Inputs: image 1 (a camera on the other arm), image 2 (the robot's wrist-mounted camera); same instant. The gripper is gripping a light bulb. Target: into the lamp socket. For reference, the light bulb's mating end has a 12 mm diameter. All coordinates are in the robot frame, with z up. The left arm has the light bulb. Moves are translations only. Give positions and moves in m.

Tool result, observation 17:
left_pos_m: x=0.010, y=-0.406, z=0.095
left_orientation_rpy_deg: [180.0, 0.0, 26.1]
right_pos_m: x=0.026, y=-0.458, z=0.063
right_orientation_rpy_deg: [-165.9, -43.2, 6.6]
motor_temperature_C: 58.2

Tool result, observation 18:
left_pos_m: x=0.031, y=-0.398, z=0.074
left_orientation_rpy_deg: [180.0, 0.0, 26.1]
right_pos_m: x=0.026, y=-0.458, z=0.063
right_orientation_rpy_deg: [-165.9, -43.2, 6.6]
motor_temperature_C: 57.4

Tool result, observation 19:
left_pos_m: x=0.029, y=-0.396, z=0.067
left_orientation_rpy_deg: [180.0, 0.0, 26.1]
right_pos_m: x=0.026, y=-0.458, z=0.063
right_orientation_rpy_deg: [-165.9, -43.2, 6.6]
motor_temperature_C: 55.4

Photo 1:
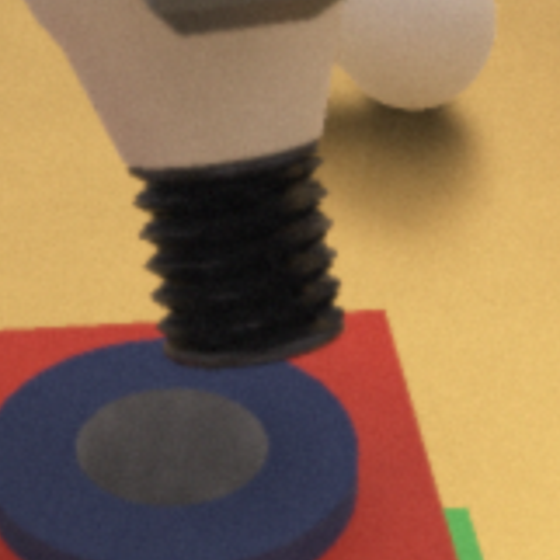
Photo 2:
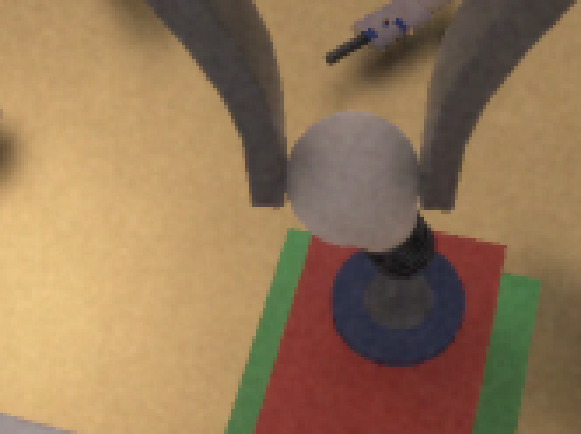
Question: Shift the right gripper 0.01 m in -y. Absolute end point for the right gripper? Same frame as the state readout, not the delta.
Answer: x=0.026, y=-0.468, z=0.063
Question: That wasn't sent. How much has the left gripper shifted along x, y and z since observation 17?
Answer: x=0.019, y=0.010, z=-0.028
